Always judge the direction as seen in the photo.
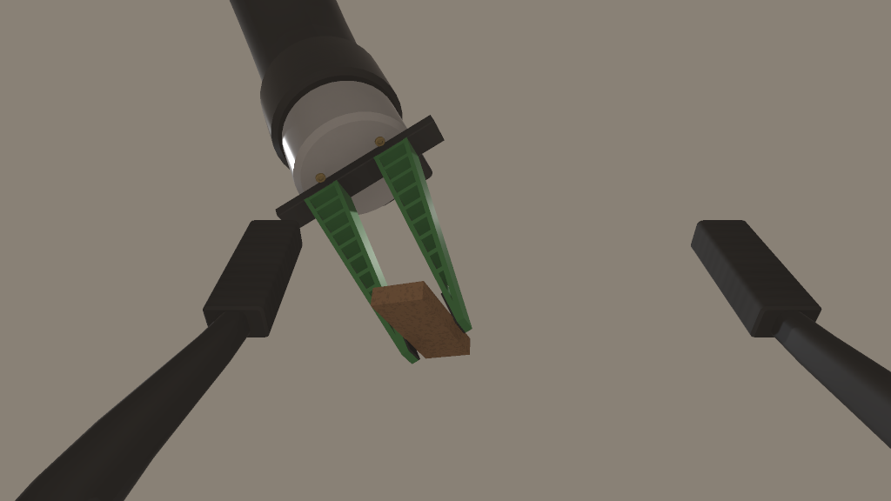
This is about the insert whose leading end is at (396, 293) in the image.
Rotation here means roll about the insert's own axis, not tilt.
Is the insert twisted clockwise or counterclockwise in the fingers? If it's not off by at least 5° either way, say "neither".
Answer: clockwise
